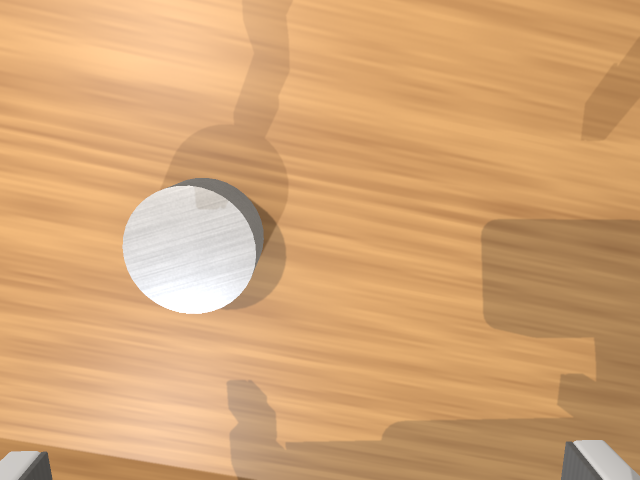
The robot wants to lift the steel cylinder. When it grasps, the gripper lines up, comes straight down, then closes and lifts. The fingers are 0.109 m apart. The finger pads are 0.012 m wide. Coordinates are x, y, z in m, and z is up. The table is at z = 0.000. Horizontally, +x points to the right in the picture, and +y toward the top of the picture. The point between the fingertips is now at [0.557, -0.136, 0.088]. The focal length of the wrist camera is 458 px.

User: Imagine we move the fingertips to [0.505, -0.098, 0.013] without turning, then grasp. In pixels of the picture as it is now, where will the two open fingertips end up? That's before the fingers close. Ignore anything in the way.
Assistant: [7, 227] and [316, 222]

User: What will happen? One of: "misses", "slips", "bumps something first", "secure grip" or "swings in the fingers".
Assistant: secure grip

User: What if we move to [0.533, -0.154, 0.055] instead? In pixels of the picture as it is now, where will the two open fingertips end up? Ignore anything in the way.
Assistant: [42, 443] and [414, 436]

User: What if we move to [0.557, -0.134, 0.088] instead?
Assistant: [51, 469] and [562, 459]

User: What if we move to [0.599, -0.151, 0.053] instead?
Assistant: [266, 429] and [631, 422]
